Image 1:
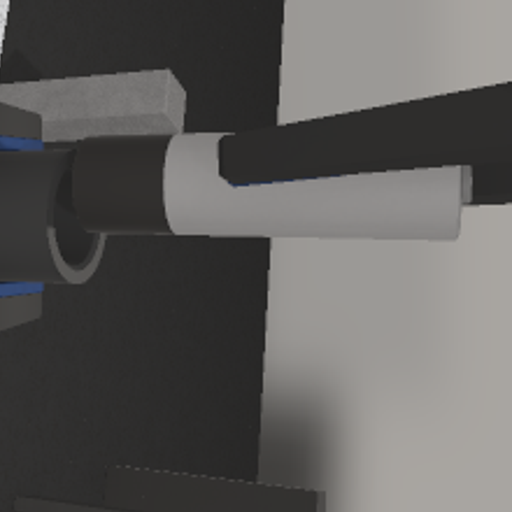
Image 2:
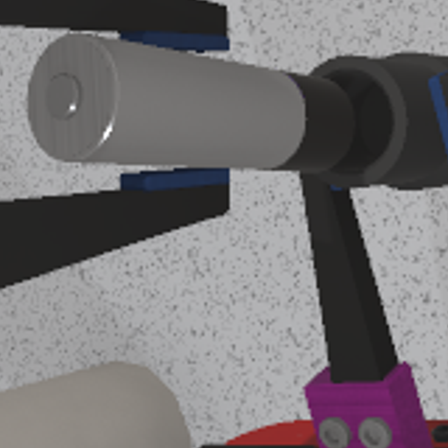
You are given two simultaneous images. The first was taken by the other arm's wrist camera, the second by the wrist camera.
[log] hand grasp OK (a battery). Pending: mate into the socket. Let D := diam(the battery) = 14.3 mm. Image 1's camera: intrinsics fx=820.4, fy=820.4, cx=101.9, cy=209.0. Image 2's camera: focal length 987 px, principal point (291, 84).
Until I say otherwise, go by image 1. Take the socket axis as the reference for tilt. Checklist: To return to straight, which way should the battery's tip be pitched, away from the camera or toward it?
The tip should be pitched 4° away from the camera.
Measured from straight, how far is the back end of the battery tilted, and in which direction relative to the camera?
4°, away from the camera
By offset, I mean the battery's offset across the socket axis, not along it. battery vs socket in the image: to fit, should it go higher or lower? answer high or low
low
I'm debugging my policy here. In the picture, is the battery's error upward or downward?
Upward
